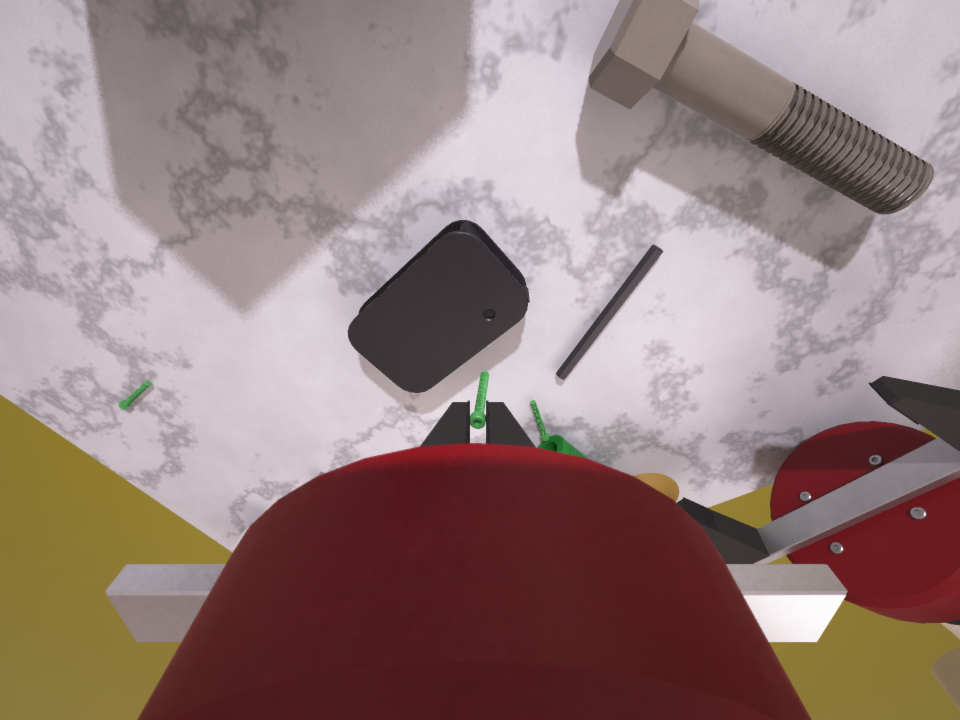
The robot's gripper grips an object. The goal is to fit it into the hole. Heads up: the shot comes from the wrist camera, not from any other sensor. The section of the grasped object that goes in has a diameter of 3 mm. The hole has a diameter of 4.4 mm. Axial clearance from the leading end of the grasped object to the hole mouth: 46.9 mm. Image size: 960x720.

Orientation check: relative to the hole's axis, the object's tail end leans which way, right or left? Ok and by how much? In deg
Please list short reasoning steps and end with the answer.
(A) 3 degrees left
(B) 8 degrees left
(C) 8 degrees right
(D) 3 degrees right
Tip at x=484, y=374
20 mm back along its center line: x=479, y=409
If it were straight, that would be at x=482, y=411
The difference has a component of 3.2 px left
At about 3.38 px/mm, that's 3.2 / 3.38 = 0.9 mm
Its tail end leans asin(0.9 / 20) = 3° that way, so its tip points right
=> A
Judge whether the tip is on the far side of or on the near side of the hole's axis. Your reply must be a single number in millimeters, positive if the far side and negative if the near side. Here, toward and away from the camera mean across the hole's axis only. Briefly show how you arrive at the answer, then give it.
Tip at x=484, y=374, hole at x=489, y=314
Gap along the axis ≈ 46.9 mm
Pushed straight in, it lands at x=489, y=313
Its miss has a component of 0.9 px to the near side
Scale that way ≈ 2.14 px/mm
Offset = 0.9 / 2.14 = 0.4 mm
=> -0.4
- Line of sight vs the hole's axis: 26 degrees
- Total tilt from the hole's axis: 3 degrees
